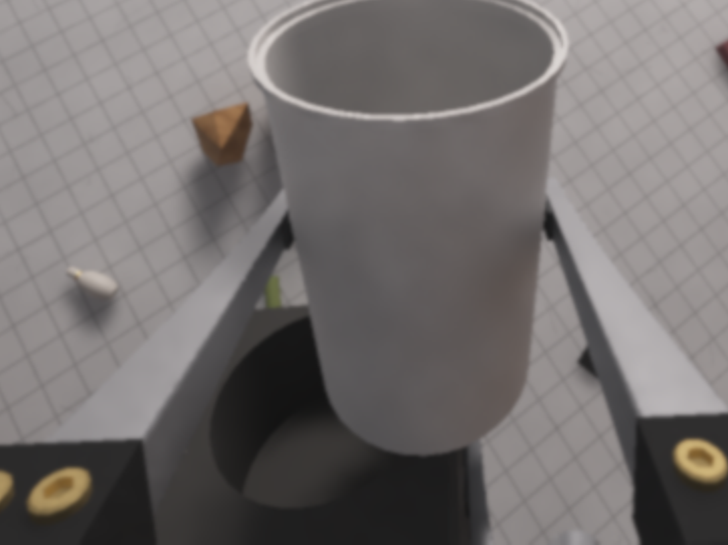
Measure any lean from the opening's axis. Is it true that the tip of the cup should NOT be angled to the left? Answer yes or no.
yes
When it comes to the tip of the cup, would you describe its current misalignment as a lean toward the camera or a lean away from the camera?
Away
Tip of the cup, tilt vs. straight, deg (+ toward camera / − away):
-3°
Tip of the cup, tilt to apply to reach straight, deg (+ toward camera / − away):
3°
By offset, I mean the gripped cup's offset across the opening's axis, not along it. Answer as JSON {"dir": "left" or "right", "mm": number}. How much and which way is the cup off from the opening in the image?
{"dir": "right", "mm": 29}
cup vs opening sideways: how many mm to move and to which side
29 mm, left
